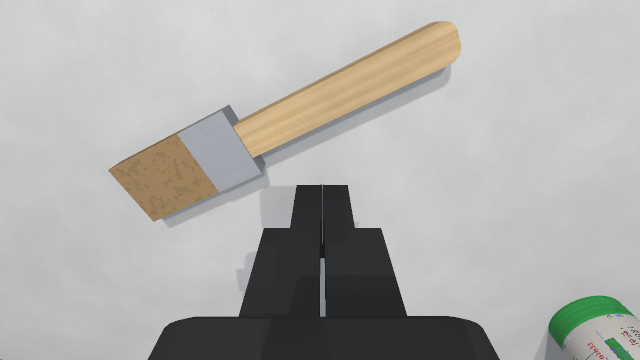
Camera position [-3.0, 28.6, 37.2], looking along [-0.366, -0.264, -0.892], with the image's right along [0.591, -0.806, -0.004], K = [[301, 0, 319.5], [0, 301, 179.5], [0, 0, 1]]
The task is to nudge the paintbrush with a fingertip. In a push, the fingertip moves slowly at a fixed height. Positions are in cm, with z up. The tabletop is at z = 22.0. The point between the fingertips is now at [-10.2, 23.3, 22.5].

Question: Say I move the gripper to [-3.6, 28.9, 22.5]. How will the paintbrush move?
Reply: It slides, and turns counterclockwise by about 30° (seen from above).

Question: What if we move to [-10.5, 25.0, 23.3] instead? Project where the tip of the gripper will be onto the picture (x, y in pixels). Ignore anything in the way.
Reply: [292, 198]

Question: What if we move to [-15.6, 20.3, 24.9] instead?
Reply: [308, 313]

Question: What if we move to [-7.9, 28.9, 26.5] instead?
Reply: [237, 139]

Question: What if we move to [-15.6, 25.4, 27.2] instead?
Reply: [220, 309]
